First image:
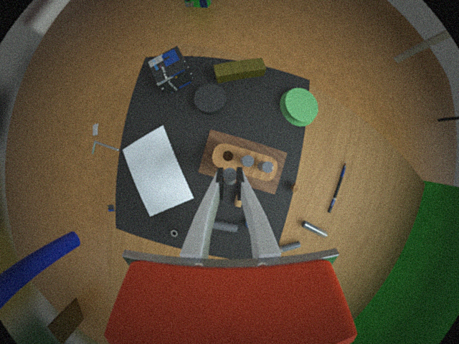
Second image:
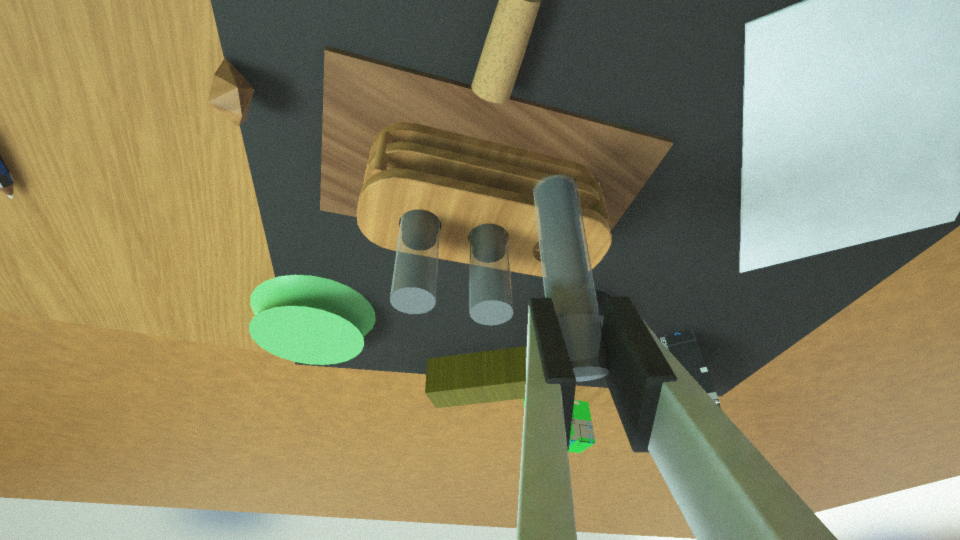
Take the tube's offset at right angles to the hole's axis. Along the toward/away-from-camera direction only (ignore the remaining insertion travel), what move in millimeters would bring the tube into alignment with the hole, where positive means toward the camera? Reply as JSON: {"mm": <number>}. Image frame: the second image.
{"mm": -35.3}

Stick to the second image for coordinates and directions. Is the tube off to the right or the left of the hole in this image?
The right

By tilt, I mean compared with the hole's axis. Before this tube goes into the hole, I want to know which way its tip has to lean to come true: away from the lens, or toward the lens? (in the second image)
Away from the lens

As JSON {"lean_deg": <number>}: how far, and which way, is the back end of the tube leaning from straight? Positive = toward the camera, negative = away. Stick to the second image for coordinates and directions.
{"lean_deg": -11.5}

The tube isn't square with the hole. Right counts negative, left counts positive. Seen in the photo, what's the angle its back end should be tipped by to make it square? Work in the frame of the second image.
-2.1°

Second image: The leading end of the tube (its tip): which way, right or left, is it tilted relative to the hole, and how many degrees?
Right, 2.1°
